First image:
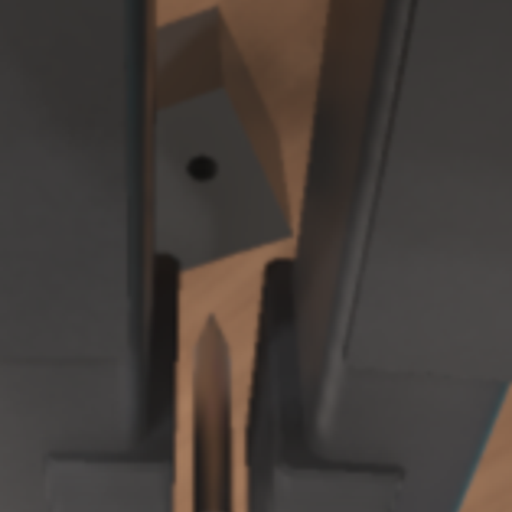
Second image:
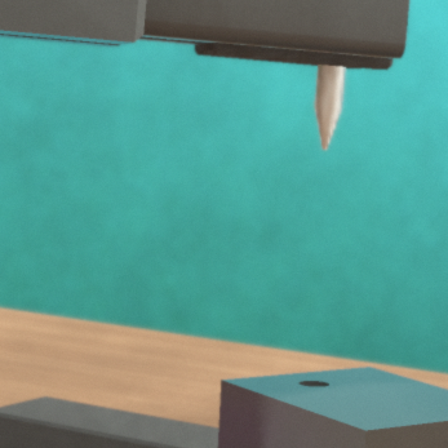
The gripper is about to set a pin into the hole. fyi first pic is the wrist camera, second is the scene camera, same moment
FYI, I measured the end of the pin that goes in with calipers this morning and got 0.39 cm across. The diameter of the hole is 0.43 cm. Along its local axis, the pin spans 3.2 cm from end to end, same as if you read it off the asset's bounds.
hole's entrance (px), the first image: [202, 168]
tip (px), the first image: [211, 315]
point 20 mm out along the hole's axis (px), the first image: [204, 252]
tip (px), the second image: [324, 149]
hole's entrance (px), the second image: [314, 383]
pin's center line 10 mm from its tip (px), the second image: [330, 77]
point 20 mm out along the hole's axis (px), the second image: [321, 239]
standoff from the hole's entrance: 0.0323 m
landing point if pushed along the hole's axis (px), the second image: [313, 382]
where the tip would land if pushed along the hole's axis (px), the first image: [207, 168]
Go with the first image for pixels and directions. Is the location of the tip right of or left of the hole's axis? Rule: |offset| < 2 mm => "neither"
neither
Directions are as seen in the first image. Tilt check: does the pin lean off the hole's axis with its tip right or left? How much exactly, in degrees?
1° right
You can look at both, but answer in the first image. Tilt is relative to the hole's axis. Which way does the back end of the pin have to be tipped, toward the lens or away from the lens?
Toward the lens
